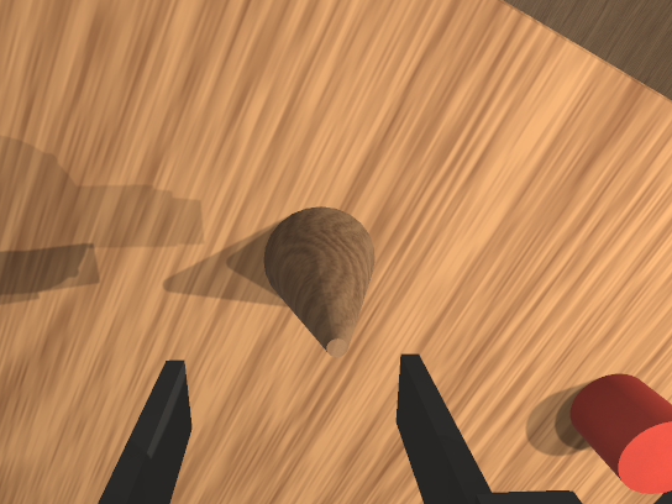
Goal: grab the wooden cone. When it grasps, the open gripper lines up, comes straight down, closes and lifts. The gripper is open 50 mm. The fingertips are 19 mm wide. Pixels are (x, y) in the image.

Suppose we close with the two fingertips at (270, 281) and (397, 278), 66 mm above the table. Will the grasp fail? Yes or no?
Yes
